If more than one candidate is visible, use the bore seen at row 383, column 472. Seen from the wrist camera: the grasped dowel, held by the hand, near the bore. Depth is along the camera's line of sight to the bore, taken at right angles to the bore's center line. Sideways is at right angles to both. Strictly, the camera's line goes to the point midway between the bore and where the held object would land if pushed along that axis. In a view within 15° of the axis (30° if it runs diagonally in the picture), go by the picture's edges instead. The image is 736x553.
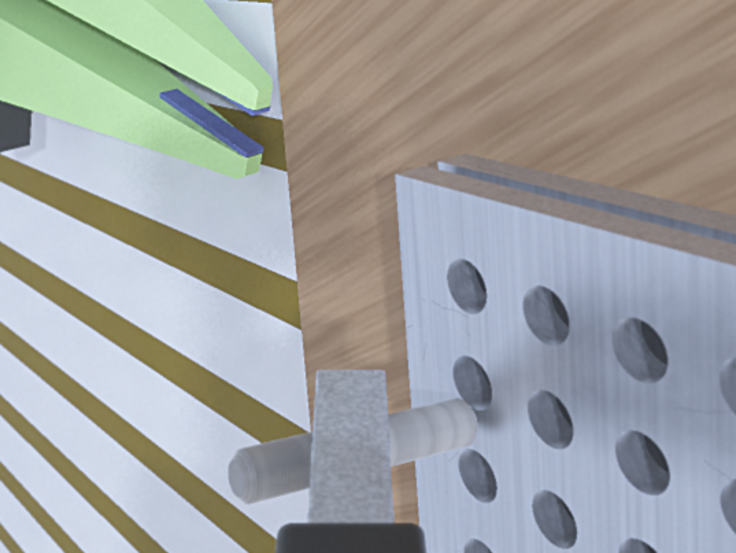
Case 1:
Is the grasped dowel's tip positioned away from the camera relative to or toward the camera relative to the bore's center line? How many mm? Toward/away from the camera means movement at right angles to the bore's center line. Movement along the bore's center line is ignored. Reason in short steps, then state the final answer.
Tip at [467, 420], bore at [472, 383]
Gap along the axis ≈ 1.5 mm
Pushed straight in, it lands at [474, 417]
Its miss has a component of 12.9 px away from the camera
Scale that way ≈ 3.79 px/mm
Offset = 12.9 / 3.79 = 3.4 mm
So: 3.4 mm away

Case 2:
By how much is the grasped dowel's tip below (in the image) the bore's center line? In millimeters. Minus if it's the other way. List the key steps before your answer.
Tip at [467, 420], bore at [472, 383]
Gap along the axis ≈ 1.5 mm
Pushed straight in, it lands at [474, 417]
Its miss has a component of 31.6 px down in the image
Scale that way ≈ 6.63 px/mm
Offset = 31.6 / 6.63 = 4.8 mm
So: 4.8
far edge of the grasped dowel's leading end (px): [459, 424]
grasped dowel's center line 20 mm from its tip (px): [362, 446]
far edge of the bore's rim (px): [457, 390]
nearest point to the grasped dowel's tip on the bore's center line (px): [465, 386]
